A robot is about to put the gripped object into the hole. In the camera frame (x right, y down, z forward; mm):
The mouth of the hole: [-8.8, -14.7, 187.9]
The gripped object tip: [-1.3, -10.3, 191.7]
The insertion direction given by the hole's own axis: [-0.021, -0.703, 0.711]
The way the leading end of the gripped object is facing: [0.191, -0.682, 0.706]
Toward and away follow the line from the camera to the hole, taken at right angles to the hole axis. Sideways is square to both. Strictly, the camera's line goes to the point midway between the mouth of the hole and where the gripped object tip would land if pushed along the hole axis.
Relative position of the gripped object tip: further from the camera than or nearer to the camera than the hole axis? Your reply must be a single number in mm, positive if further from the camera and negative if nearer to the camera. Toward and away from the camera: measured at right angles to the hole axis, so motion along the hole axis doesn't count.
+5.7

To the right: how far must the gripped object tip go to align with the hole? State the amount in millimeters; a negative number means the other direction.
-7.6

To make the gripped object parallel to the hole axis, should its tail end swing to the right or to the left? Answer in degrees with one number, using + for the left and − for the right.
-12

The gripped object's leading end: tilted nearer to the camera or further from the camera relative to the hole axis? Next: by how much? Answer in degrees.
0 degrees
